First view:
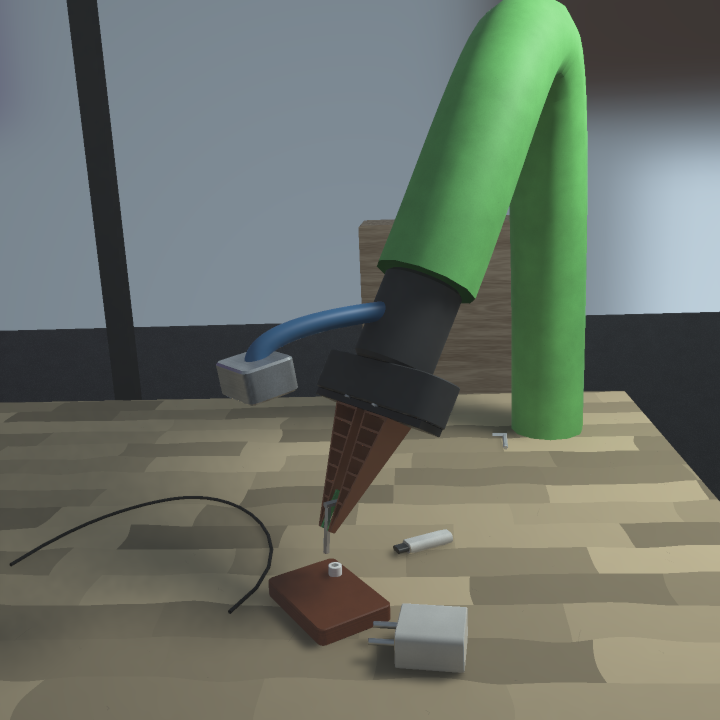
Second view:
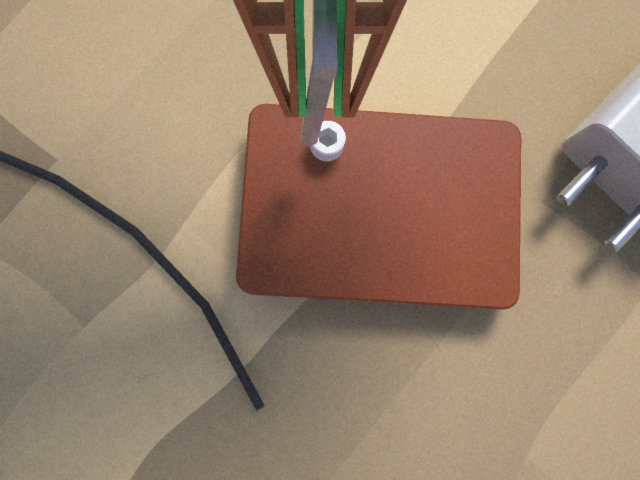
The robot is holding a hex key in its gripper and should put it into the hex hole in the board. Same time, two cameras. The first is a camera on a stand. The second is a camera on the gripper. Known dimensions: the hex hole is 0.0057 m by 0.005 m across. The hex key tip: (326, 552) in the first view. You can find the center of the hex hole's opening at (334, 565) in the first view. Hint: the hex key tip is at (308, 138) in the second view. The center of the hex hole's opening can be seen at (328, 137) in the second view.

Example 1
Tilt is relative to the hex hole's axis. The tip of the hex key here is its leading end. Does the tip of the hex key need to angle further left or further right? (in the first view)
Further right
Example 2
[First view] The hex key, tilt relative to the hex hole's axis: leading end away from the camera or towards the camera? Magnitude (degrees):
Away, 1 degree
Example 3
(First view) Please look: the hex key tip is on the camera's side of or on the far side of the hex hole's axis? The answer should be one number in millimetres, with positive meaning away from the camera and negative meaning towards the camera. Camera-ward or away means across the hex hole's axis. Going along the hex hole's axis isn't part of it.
2.9
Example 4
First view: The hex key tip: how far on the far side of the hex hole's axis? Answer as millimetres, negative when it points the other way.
2.9
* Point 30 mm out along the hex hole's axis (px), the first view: (332, 526)
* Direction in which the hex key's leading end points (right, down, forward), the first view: [-0.05, 0.96, 0.26]
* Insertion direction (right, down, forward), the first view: [0.04, 0.97, 0.25]
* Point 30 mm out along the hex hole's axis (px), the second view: (335, 92)
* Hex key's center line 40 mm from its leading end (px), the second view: (326, 54)
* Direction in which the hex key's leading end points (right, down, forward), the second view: [-0.10, 0.18, 0.98]
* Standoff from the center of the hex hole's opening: 8.8 mm
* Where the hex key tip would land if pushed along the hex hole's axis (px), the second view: (308, 148)
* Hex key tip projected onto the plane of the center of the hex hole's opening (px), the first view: (326, 563)
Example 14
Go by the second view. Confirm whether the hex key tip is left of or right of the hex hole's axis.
Left
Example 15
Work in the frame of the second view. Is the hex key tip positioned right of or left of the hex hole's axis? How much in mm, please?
Left, 5.1 mm
